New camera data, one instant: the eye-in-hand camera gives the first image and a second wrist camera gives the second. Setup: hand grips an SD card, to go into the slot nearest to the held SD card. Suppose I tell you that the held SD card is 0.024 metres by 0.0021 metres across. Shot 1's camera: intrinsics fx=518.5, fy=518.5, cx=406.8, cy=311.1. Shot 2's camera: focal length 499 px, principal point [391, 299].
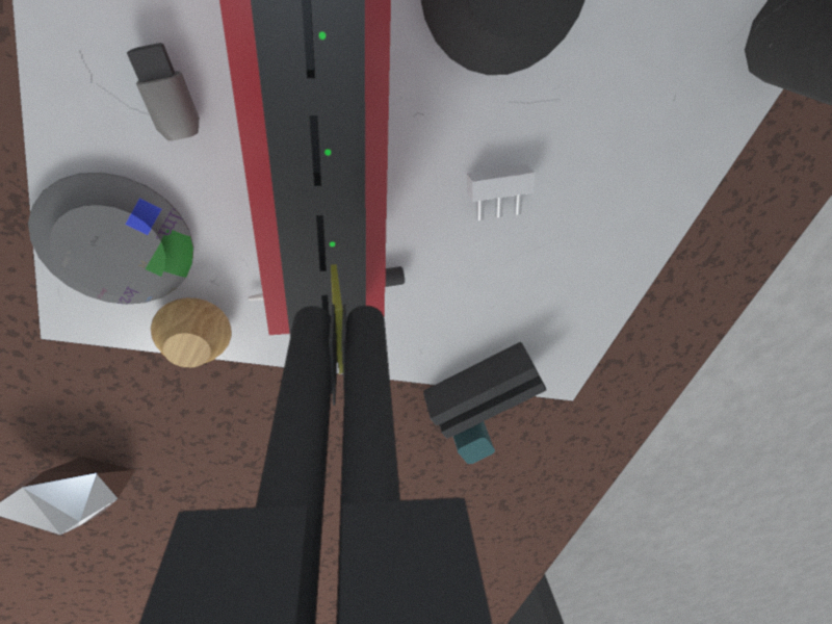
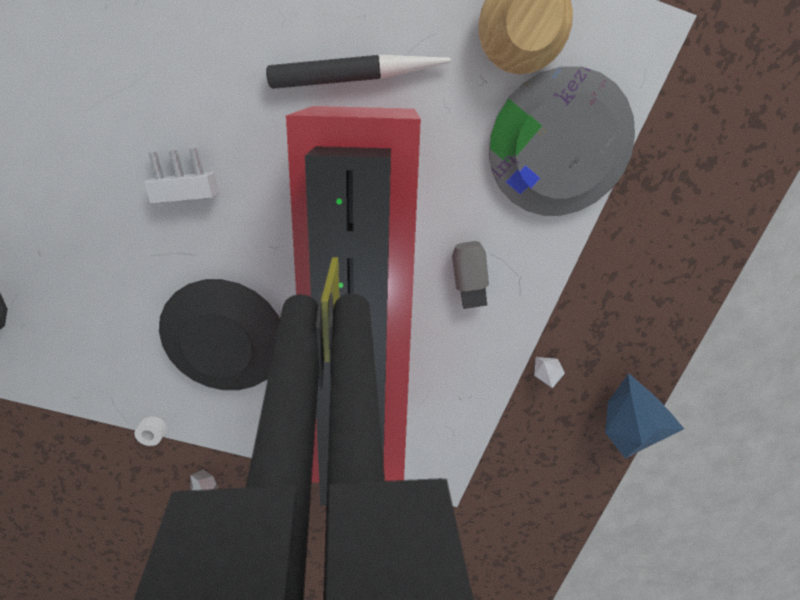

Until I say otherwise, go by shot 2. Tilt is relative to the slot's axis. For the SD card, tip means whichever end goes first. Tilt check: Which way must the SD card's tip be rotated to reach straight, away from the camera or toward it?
The tip must be rotated 6° away from the camera.

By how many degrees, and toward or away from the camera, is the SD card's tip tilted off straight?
6 degrees, toward the camera.

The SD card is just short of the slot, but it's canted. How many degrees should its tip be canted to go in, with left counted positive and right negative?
-2°

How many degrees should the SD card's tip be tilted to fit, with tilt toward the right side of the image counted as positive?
2°

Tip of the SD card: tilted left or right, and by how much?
Left by 2°

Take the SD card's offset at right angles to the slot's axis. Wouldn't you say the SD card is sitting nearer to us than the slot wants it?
Yes

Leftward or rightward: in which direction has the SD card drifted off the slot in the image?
Leftward

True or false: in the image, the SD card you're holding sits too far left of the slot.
True

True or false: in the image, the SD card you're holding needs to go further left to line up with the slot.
False
